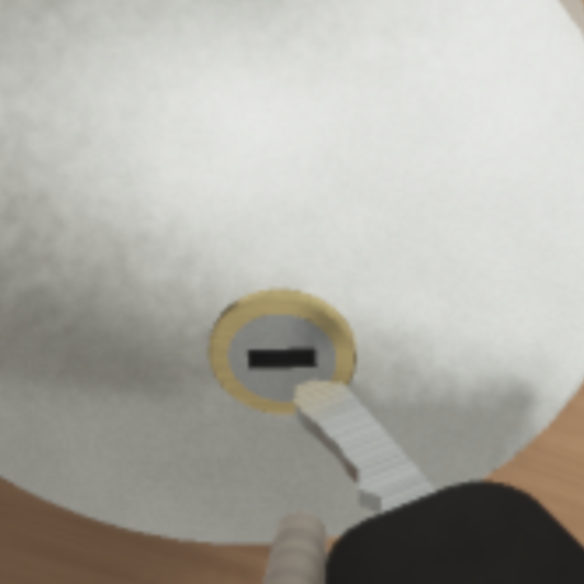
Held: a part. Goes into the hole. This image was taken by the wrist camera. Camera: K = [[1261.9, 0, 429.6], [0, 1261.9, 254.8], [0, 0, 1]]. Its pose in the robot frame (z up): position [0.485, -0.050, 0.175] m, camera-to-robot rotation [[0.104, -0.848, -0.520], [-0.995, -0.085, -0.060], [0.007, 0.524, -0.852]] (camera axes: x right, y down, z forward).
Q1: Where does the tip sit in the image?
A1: [305, 391]
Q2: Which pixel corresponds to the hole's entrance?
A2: [282, 358]
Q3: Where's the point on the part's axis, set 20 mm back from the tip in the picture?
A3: [374, 475]
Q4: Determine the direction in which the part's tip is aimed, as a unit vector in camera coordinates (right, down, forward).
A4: [-0.49, -0.43, 0.76]
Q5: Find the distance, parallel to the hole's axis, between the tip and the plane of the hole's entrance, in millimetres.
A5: 6.8 mm
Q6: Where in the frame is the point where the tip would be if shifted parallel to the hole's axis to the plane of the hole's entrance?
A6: [309, 360]
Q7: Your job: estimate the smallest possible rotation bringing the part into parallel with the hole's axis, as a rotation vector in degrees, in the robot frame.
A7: [-29, -5, 0]
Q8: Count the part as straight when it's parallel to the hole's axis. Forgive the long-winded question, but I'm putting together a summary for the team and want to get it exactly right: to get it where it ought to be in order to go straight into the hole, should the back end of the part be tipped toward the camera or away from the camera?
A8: Away
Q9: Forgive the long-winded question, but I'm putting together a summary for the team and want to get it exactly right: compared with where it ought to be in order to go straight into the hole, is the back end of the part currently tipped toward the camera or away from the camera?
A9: Toward
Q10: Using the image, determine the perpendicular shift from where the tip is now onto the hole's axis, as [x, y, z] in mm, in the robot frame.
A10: [0.0, 3.6, 0.0]
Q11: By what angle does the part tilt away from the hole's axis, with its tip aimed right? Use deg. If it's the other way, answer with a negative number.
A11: -28
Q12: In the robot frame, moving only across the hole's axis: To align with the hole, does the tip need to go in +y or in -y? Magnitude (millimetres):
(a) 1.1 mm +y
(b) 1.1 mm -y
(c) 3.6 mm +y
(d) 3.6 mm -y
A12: c
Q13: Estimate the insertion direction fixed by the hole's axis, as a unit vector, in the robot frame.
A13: [0.00, 0.00, -1.00]
